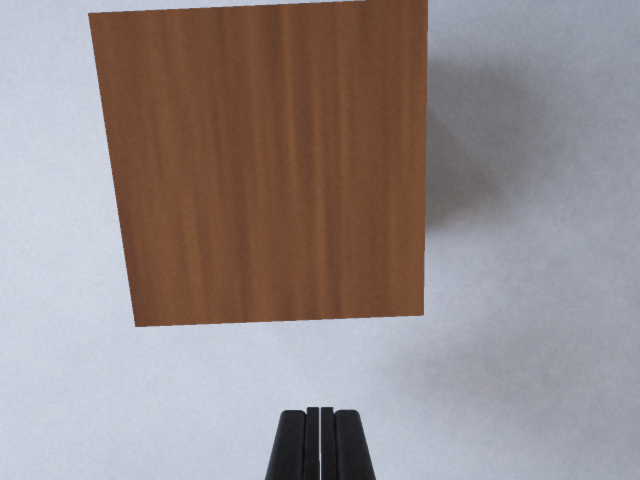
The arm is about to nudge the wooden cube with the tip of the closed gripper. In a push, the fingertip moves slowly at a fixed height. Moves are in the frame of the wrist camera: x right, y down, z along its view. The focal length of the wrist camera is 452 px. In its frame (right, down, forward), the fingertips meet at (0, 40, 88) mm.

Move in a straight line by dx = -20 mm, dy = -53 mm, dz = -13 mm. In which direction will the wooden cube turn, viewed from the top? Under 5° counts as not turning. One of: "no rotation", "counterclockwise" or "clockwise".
clockwise

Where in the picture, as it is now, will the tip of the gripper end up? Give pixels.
(199, 159)

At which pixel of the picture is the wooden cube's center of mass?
(281, 164)
